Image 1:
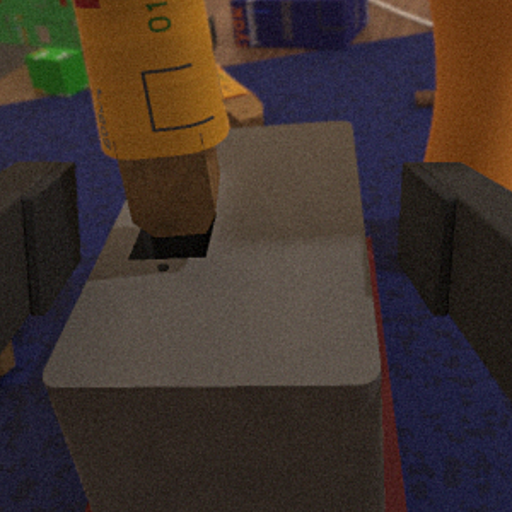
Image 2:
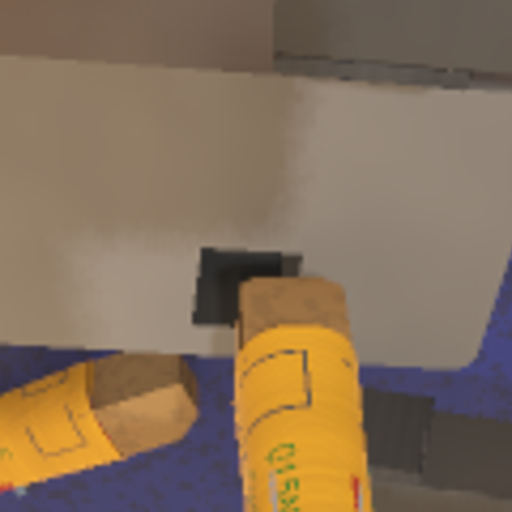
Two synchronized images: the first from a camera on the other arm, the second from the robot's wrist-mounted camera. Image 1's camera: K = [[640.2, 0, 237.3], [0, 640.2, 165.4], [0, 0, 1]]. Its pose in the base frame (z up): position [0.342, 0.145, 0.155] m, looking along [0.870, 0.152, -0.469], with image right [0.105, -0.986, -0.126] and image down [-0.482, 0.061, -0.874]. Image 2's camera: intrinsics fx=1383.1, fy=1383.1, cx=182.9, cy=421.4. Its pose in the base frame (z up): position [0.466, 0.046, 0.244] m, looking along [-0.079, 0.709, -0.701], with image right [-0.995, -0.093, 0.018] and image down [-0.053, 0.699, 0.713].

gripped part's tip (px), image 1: (183, 221)
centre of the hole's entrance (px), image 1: (174, 235)
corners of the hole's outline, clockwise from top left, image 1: (145, 216), (216, 212), (206, 257), (127, 260)
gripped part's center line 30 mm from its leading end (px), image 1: (152, 64)
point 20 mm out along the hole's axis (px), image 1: (154, 143)
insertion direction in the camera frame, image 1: [0.13, 0.87, 0.47]
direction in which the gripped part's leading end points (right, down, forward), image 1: [0.13, 0.87, 0.47]
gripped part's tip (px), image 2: (285, 301)
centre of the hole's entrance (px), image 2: (246, 290)
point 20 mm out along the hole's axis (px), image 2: (253, 384)
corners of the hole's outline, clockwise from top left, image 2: (201, 247), (303, 254), (288, 330), (191, 325)
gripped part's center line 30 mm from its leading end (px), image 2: (301, 453)
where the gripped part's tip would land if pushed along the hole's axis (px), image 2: (282, 272)
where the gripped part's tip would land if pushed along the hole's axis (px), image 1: (189, 249)
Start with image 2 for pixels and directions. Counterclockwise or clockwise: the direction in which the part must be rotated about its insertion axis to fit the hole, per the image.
clockwise
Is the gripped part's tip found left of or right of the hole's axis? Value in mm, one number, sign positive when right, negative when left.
+5.6
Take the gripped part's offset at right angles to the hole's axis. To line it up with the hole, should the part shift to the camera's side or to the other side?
the other side
